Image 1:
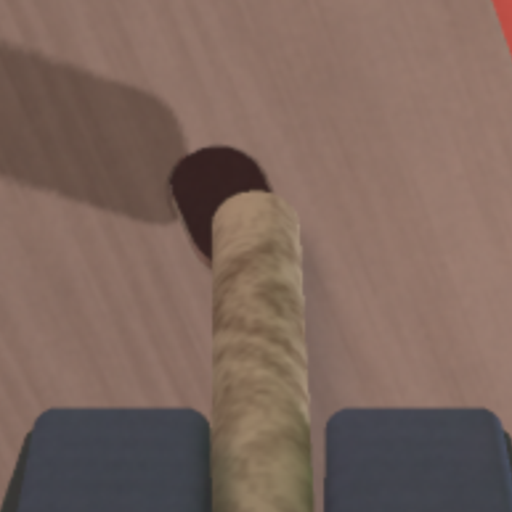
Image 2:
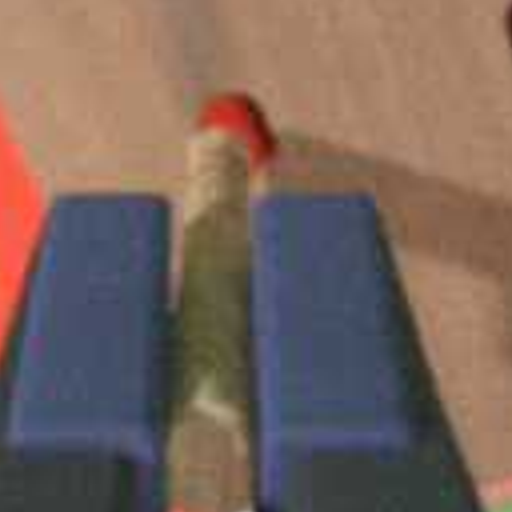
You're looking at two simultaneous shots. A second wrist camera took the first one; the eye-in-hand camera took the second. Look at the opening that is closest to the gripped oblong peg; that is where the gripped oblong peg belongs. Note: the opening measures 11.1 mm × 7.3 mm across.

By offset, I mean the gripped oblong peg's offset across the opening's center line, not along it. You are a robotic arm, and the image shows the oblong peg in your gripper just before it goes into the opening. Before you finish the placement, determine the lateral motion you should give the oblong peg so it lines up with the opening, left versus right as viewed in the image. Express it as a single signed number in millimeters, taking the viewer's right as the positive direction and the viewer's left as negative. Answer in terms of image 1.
-2.1 mm

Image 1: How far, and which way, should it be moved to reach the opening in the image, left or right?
2.1 mm left

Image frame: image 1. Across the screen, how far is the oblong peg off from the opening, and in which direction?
2.1 mm to the right

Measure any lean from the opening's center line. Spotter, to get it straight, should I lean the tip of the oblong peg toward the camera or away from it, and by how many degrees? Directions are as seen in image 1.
Away from the camera, 10°

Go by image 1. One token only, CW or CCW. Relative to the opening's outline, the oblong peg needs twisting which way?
CCW
